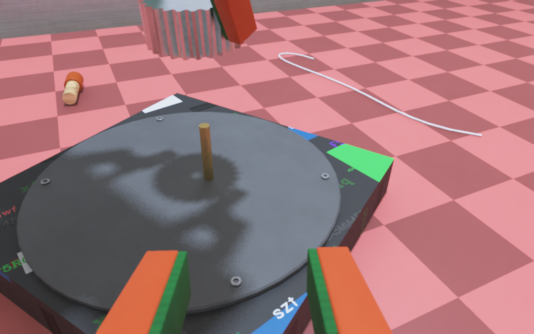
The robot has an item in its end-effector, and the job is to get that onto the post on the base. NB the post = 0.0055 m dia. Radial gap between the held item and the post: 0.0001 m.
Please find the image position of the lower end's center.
(196, 41)
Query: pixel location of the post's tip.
(204, 125)
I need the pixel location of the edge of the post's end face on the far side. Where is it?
(204, 123)
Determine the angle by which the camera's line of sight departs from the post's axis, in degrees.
61.6
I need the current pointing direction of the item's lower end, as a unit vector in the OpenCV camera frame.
[0.00, 0.80, 0.61]
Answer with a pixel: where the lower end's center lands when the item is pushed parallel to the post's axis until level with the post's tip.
(204, 122)
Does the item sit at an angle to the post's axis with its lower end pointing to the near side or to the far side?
far side
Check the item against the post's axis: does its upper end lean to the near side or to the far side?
near side
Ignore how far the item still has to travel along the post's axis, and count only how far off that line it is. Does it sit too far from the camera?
Yes.
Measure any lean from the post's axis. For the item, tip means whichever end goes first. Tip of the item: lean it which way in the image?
Left
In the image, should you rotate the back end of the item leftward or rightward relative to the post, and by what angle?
Rightward, 1.6°
